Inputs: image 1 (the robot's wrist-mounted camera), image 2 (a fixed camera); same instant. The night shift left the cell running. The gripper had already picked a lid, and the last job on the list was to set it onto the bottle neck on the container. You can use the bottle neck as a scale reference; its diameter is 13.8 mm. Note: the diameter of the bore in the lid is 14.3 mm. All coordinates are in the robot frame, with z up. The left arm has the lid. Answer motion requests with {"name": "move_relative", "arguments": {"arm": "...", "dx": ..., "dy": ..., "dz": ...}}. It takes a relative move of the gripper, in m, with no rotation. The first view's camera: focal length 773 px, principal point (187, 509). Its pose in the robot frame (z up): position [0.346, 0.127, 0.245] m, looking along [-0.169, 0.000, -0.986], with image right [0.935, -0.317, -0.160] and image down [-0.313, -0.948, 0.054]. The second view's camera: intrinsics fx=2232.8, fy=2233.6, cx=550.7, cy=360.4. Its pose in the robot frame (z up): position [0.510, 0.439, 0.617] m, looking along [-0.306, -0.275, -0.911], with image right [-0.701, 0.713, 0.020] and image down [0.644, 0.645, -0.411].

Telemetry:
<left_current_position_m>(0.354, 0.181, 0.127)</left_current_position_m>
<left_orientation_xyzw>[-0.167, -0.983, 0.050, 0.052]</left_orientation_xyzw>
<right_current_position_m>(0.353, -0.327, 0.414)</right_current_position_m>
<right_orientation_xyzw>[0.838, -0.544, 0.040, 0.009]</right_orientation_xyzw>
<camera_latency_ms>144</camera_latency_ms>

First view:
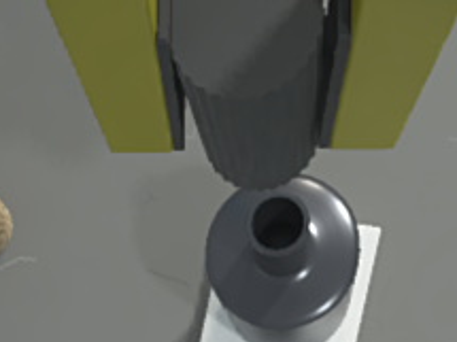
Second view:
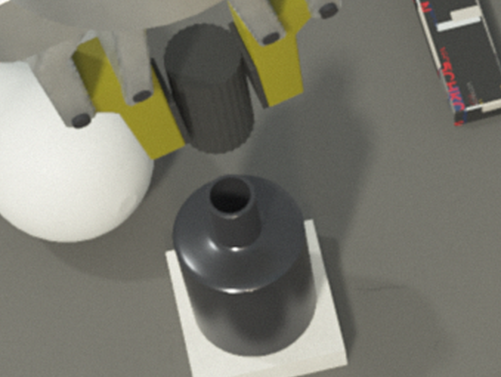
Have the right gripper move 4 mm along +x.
{"name": "move_relative", "arguments": {"arm": "right", "dx": 0.004, "dy": 0.000, "dz": 0.000}}
